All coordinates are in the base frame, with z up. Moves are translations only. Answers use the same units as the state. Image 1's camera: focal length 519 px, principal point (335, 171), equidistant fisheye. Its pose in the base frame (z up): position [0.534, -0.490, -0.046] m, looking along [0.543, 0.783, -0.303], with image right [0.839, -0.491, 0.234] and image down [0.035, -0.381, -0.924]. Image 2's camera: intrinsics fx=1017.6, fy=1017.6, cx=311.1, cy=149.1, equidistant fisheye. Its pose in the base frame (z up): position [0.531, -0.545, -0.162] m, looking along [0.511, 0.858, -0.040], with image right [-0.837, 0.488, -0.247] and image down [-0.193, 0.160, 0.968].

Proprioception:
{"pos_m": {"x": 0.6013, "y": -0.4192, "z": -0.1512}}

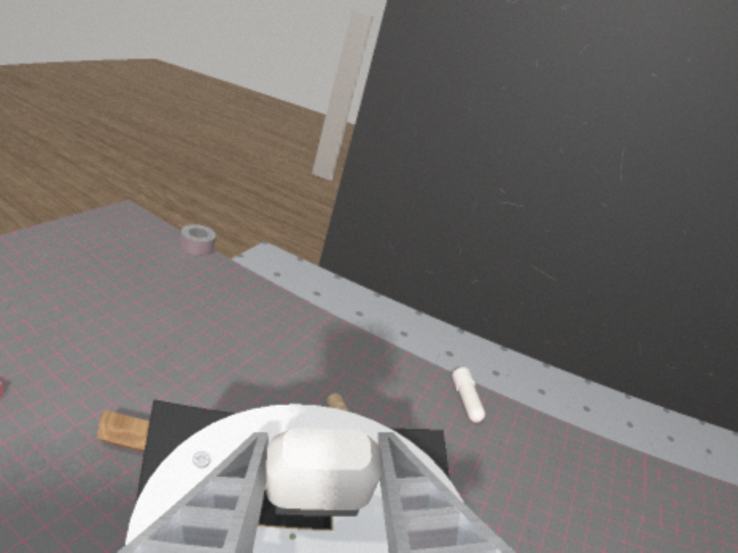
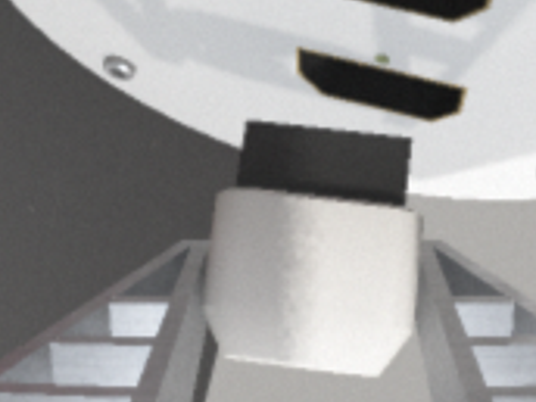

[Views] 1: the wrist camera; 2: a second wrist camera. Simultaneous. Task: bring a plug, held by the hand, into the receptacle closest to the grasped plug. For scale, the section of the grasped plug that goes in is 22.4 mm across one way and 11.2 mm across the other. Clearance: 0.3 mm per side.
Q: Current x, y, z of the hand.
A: {"x": 0.6013, "y": -0.4192, "z": -0.1512}
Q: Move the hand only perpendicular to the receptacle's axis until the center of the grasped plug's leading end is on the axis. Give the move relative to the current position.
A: {"x": -0.0052, "y": 0.0005, "z": -0.0006}
